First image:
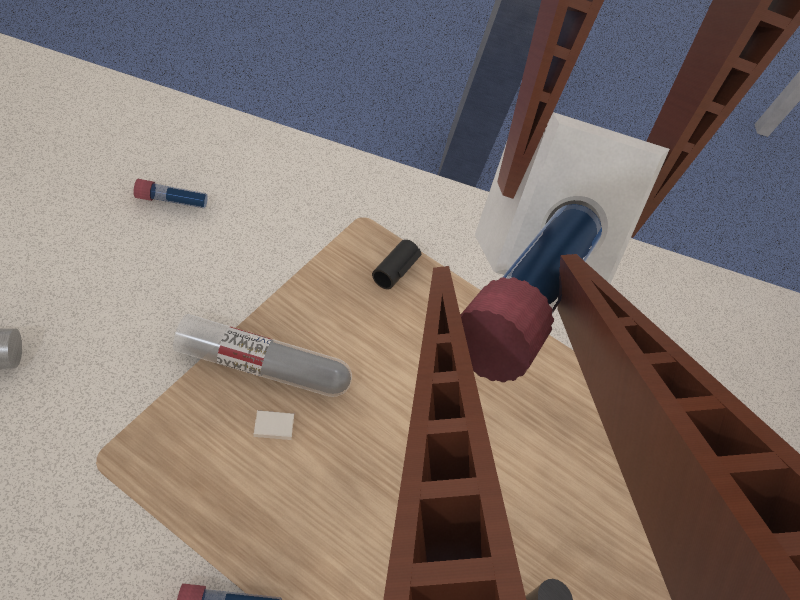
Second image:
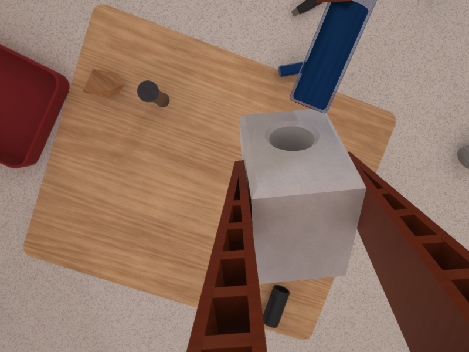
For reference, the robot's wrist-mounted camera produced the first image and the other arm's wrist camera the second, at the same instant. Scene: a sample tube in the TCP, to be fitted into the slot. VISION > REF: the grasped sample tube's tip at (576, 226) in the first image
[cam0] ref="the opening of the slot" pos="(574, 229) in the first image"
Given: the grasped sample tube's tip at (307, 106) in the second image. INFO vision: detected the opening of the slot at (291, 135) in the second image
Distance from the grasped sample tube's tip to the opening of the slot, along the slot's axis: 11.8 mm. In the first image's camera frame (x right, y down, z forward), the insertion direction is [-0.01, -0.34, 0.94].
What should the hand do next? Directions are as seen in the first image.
Swing the sample tube's tail end 31° right and 12° up in the image, pivoting on its tip. Shift the sample tube 3 mm right and 4 mm down in the image. Then push it straight in.
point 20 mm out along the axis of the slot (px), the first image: (597, 248)
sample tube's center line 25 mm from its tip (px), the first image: (544, 272)
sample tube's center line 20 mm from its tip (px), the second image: (334, 42)
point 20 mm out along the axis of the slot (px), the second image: (294, 79)
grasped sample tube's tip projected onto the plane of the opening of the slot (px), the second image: (304, 138)
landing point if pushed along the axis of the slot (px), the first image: (564, 216)
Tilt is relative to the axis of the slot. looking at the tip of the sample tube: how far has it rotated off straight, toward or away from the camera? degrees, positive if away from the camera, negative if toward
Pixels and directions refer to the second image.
-28°
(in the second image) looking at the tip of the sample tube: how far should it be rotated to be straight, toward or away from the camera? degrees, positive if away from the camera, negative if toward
+28°
